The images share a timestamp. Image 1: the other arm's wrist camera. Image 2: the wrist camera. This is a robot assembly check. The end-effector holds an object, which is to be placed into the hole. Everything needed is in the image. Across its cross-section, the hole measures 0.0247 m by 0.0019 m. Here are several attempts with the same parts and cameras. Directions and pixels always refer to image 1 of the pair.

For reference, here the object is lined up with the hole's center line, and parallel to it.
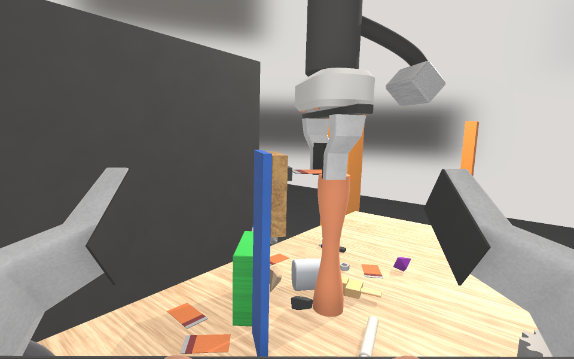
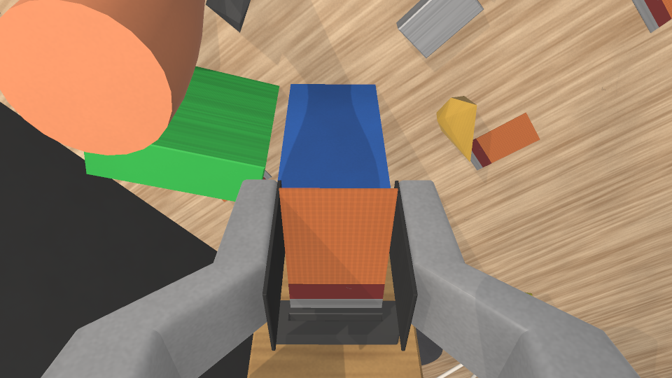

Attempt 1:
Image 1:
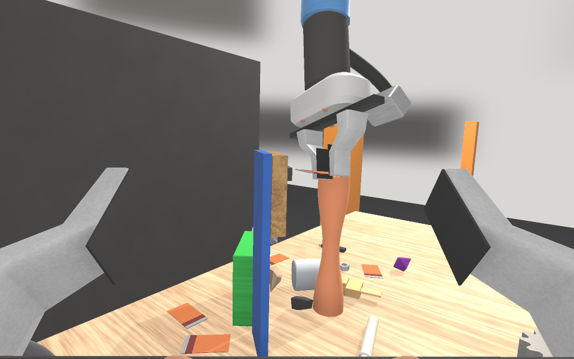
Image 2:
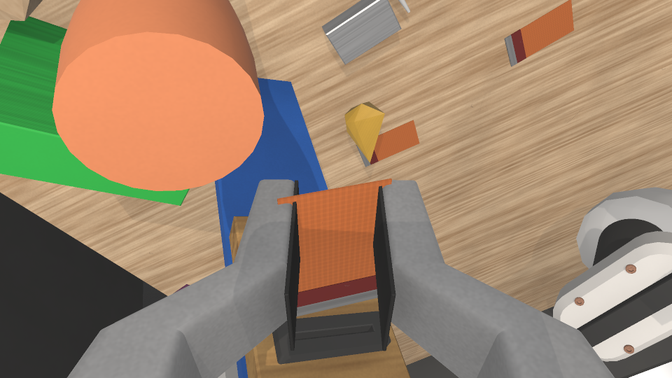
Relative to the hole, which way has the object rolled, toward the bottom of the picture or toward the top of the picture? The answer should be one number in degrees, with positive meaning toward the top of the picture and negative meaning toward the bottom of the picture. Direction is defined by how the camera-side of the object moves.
0
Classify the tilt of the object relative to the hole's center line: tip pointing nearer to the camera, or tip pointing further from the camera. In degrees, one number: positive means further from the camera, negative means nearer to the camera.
-16
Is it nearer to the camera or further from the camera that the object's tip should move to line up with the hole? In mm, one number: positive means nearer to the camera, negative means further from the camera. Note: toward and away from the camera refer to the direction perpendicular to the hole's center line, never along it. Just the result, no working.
4.9
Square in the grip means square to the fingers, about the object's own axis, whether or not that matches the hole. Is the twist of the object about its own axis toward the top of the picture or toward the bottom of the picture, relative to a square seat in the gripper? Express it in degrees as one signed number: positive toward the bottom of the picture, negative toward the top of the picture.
15
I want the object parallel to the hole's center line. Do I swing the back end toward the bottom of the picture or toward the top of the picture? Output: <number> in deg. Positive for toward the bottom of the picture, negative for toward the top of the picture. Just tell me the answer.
-4
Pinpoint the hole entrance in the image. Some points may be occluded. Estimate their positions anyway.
(287, 171)
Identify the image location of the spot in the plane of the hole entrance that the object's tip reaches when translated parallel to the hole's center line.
(285, 170)
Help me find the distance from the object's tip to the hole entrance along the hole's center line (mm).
14.6

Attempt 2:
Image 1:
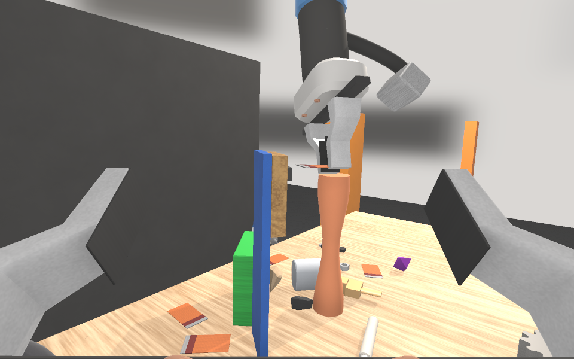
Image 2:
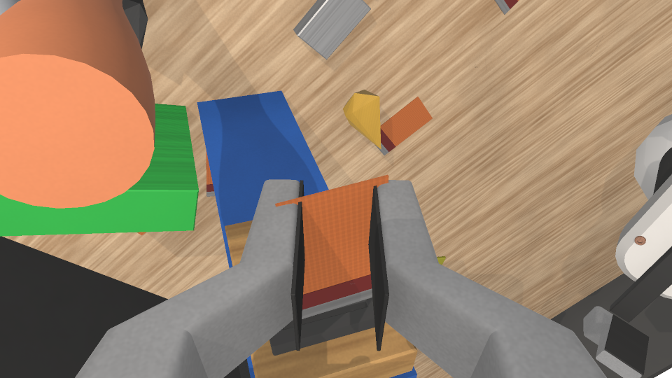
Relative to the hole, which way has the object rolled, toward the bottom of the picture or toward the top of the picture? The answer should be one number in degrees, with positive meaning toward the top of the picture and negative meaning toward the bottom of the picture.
0
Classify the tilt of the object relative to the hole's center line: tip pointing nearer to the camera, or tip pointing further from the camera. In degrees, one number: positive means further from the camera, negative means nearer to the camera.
-5
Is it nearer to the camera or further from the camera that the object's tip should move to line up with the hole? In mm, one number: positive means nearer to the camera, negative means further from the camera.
-3.1
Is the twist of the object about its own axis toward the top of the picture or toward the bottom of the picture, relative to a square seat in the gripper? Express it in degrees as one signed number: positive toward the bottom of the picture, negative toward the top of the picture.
18
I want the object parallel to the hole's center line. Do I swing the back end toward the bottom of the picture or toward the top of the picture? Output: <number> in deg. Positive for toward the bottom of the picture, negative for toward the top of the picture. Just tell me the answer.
0
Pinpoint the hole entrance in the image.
(287, 171)
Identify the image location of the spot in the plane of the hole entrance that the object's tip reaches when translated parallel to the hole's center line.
(287, 166)
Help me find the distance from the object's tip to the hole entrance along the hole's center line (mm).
10.4

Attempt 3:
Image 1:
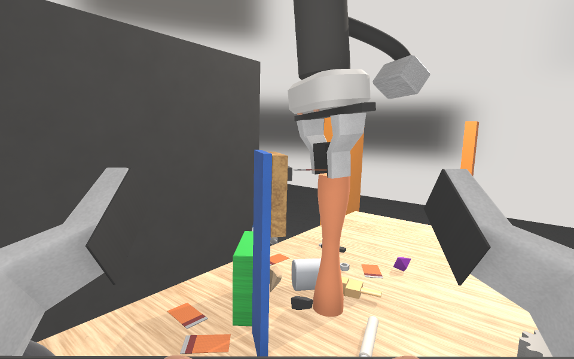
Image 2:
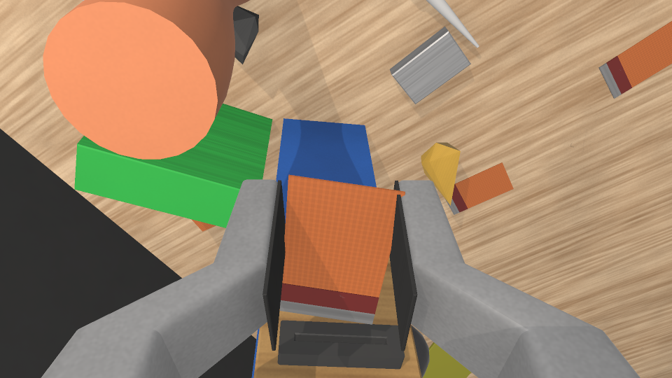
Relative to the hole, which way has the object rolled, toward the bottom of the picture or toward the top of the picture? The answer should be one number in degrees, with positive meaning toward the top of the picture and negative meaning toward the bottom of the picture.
7
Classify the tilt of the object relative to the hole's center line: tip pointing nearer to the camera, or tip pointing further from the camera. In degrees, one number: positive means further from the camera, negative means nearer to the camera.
0
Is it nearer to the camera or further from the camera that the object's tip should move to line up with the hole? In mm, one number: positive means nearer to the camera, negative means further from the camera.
5.0
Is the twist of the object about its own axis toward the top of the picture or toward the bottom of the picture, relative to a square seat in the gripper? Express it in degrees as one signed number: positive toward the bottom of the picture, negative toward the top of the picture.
-6
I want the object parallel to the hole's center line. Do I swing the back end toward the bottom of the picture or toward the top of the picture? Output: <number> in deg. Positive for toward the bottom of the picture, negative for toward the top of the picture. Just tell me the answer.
-1
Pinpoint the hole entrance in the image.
(287, 171)
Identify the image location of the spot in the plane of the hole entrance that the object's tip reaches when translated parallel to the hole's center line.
(285, 169)
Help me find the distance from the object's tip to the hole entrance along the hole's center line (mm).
10.1

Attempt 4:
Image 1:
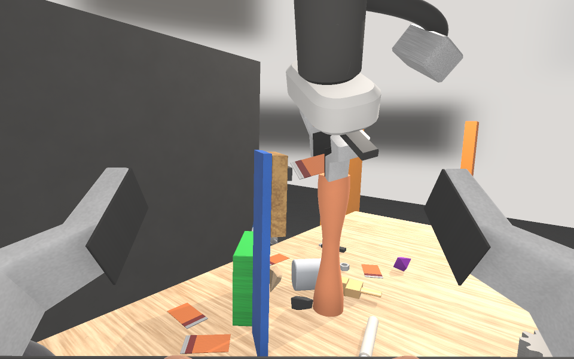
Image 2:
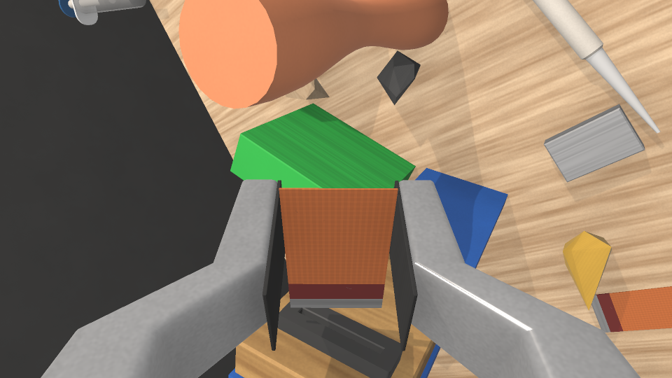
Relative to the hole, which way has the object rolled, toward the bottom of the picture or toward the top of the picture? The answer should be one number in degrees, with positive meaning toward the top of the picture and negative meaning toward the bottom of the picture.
-30
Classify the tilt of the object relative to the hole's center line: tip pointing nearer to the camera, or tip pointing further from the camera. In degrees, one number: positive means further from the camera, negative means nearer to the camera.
3
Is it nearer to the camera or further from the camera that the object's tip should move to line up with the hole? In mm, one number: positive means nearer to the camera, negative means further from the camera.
1.9
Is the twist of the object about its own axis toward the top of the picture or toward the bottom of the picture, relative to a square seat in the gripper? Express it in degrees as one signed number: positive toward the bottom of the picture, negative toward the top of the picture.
0
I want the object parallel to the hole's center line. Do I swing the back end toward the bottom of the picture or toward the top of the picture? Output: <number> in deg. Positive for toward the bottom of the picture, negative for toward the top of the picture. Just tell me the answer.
15
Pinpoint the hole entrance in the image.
(287, 171)
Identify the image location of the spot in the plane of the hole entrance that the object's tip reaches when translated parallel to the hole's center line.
(286, 170)
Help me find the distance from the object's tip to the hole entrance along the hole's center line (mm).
7.3

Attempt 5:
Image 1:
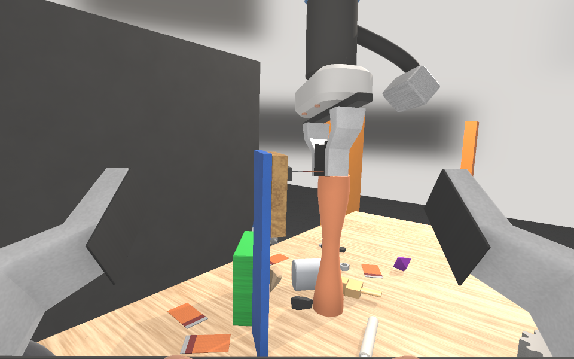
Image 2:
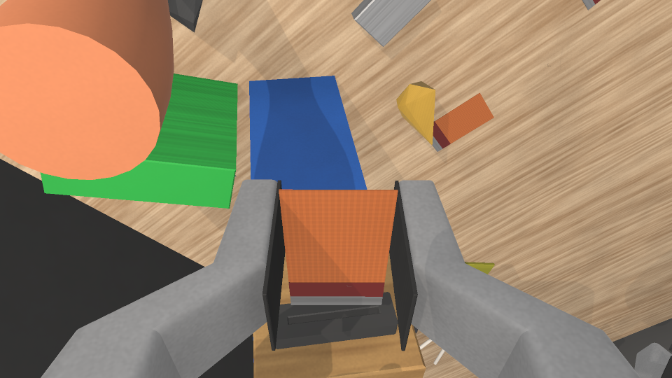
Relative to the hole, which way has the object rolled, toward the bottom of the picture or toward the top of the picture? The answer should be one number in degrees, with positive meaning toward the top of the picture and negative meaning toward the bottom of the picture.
8
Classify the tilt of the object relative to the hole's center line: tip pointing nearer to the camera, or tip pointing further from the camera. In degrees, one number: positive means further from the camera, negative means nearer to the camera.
0
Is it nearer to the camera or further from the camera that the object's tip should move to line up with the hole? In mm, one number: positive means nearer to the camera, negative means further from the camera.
-0.4
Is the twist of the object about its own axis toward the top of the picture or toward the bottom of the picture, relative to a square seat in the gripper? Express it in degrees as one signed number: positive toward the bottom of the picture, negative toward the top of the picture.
0
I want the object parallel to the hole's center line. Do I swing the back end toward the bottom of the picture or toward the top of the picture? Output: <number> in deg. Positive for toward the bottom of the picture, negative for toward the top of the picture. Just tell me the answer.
0
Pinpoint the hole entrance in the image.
(287, 171)
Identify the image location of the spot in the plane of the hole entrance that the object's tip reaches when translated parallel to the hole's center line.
(287, 171)
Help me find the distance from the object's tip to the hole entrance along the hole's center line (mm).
6.0
